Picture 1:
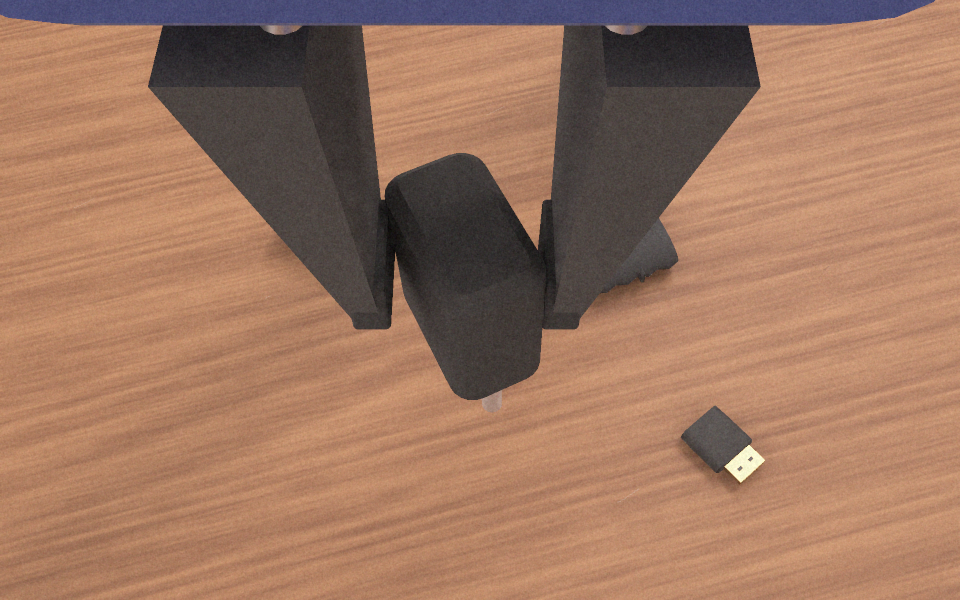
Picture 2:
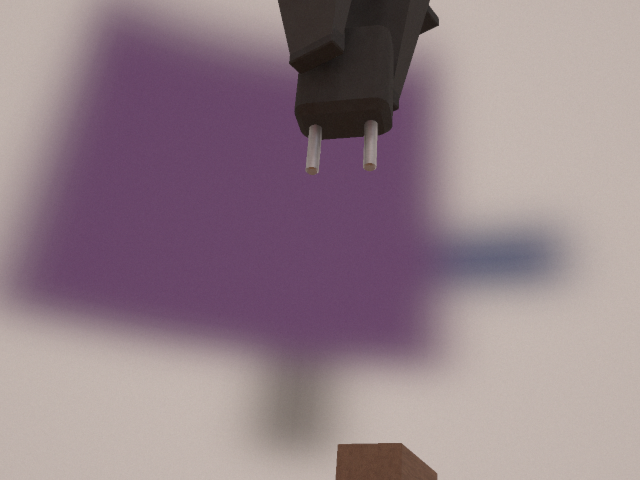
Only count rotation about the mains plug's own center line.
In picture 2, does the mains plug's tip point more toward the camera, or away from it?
toward
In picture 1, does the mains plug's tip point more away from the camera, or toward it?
away
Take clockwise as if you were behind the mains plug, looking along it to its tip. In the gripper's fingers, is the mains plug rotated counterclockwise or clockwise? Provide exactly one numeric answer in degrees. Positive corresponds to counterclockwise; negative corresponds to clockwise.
25.5
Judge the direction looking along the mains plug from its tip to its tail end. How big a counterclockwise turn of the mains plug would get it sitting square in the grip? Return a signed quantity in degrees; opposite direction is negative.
25.5
